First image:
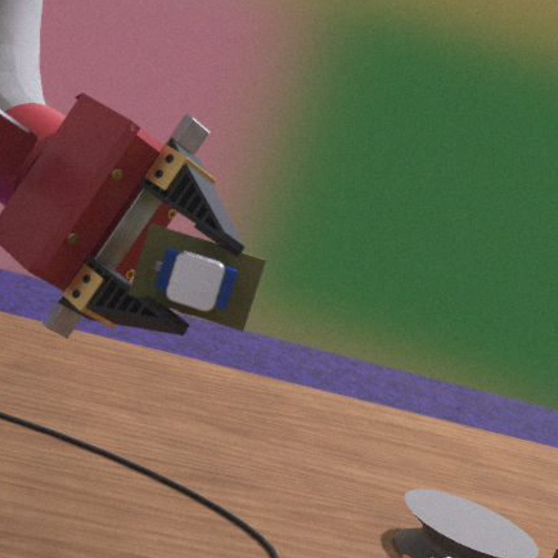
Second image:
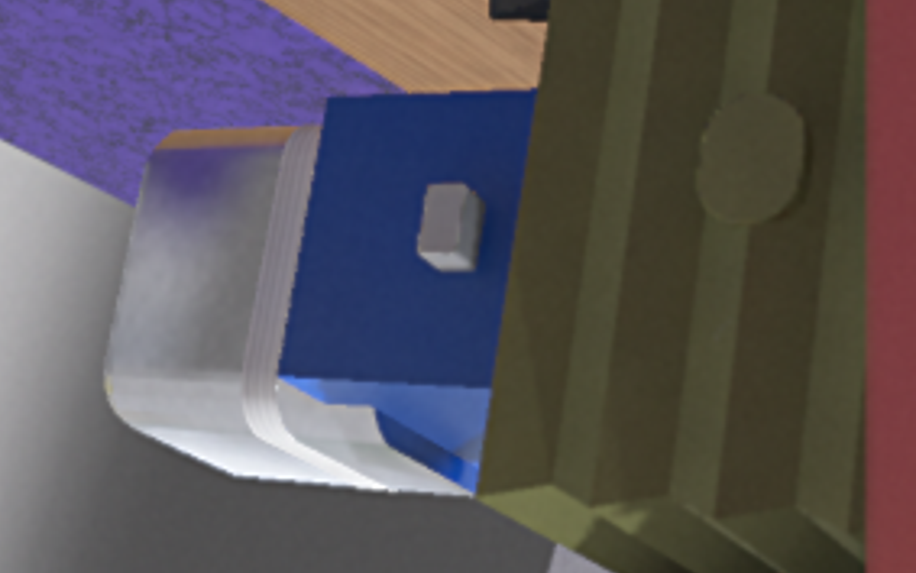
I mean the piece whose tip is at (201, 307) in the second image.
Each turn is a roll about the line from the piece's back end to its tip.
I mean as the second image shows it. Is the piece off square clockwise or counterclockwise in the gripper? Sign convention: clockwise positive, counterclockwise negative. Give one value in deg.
17
